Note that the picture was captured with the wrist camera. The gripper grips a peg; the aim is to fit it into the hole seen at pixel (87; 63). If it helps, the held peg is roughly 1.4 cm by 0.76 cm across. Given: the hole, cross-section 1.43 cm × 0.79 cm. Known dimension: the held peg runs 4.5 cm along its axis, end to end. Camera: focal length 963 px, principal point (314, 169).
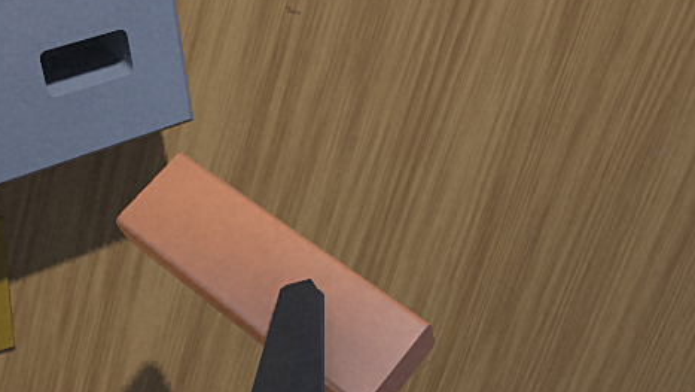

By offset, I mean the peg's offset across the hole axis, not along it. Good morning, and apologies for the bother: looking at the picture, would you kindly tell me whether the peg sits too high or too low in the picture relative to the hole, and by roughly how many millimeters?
Too low, by 13 mm

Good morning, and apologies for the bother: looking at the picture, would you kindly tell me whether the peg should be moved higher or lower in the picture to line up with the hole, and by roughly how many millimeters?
Higher, by 13 mm

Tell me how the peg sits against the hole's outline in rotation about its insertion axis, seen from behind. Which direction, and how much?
Counterclockwise, 23.4 degrees

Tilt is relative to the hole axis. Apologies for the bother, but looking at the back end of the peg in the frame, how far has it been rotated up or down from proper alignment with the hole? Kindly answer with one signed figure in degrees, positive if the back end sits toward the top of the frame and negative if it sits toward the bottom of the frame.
-11.5°

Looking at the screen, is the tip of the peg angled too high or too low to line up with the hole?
Too high

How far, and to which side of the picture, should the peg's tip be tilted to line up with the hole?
17.2° to the right
